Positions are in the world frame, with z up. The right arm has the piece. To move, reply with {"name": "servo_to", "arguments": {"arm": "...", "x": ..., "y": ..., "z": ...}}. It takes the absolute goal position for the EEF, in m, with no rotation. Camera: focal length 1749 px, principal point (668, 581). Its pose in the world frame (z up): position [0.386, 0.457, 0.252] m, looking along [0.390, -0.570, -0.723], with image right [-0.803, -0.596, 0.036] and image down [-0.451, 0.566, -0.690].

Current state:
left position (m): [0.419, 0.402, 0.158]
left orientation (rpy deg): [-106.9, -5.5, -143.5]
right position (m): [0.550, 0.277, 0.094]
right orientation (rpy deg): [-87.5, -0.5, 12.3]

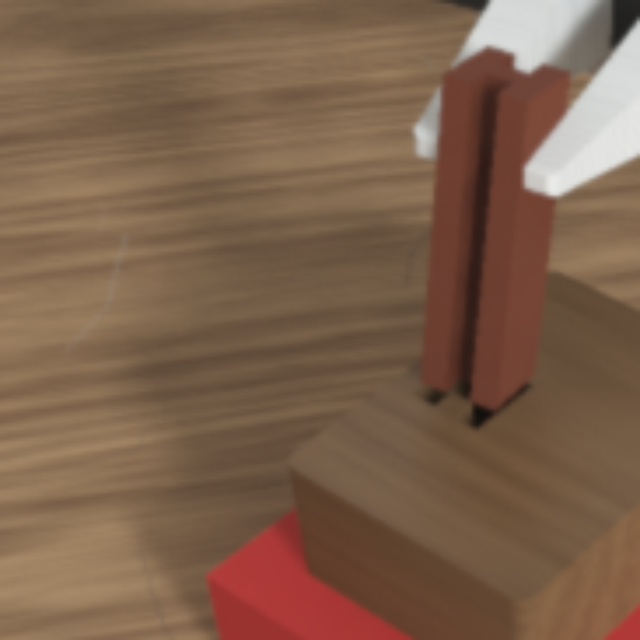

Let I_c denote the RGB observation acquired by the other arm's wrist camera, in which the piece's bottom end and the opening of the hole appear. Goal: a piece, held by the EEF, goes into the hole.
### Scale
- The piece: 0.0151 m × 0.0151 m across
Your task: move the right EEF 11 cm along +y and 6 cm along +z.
{"name": "servo_to", "arguments": {"arm": "right", "x": 0.550, "y": 0.387, "z": 0.154}}
